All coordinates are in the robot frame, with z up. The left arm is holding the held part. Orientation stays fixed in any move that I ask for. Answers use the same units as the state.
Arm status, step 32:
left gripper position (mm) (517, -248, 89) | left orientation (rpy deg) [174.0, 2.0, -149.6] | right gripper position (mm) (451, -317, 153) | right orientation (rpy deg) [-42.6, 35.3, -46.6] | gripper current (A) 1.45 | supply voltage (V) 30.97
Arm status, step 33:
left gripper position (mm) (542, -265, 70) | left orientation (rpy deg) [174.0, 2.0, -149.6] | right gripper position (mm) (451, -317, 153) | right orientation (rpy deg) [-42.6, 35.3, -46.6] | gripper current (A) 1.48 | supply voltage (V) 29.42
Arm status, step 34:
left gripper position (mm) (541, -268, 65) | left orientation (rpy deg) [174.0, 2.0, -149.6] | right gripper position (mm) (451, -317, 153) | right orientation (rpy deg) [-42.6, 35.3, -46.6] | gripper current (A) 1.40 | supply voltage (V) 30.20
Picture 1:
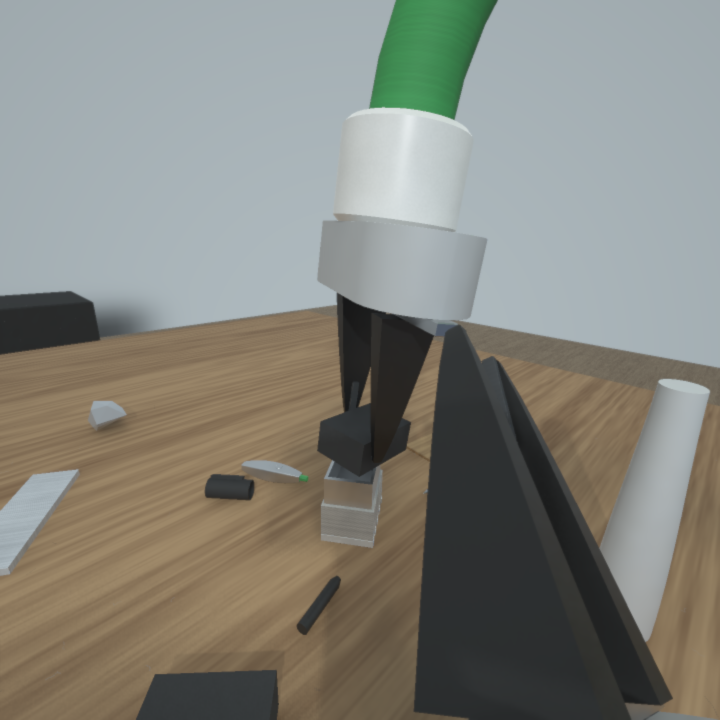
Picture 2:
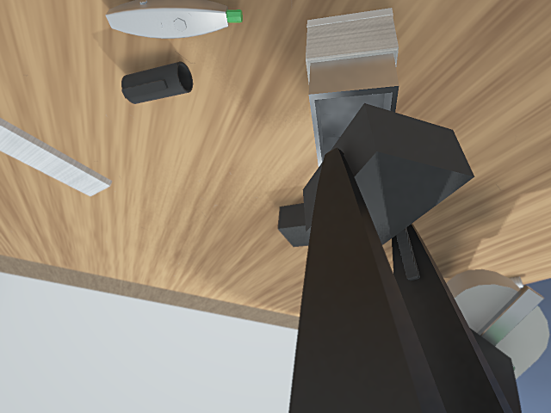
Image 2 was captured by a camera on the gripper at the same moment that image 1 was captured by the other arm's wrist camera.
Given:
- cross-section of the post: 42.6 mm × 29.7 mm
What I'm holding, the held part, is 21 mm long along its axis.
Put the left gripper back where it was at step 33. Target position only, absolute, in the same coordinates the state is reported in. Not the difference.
(542, -265, 70)

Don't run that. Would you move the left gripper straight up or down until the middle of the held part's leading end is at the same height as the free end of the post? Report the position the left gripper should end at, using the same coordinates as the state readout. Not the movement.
(541, -268, 54)
